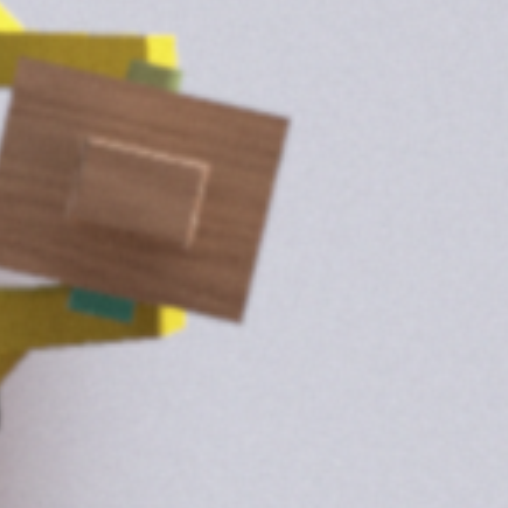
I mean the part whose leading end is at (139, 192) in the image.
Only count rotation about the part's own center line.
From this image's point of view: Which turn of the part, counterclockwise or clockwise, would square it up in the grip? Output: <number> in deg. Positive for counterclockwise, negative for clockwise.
15.3

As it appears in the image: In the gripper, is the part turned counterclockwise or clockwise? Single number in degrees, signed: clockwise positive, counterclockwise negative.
15.3

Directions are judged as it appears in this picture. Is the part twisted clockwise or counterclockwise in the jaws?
Clockwise
